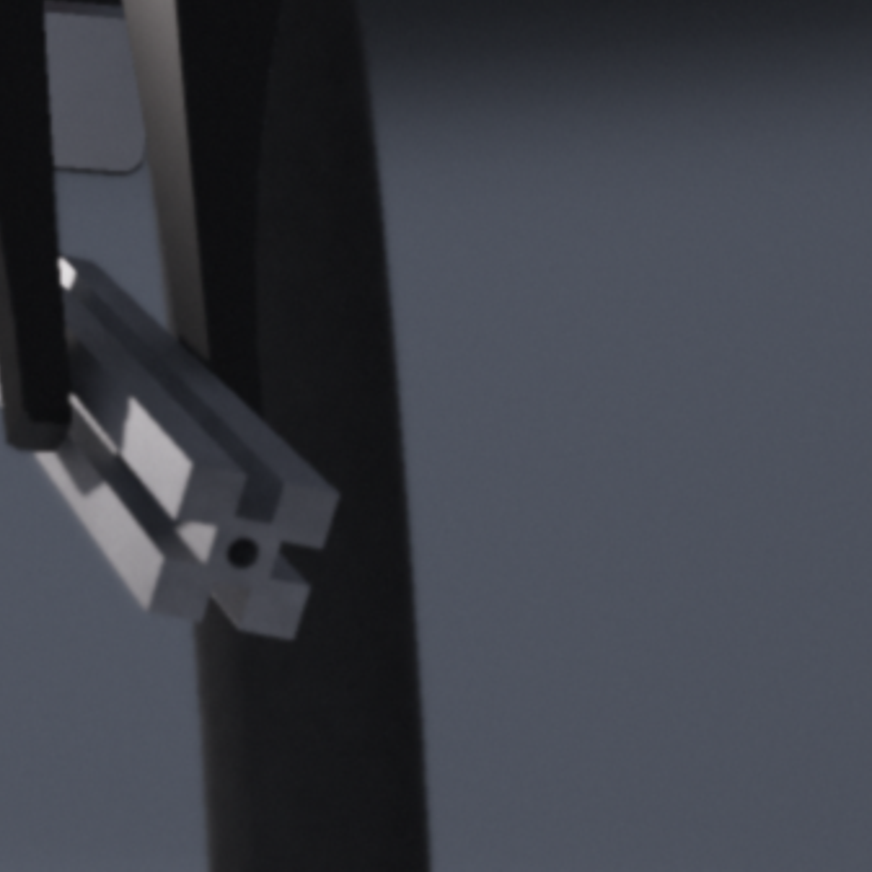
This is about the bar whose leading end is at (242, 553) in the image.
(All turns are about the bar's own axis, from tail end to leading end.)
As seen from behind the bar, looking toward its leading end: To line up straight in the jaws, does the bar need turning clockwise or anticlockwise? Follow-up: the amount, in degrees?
8.3° clockwise
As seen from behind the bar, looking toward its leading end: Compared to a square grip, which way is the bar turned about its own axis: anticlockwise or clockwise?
anticlockwise
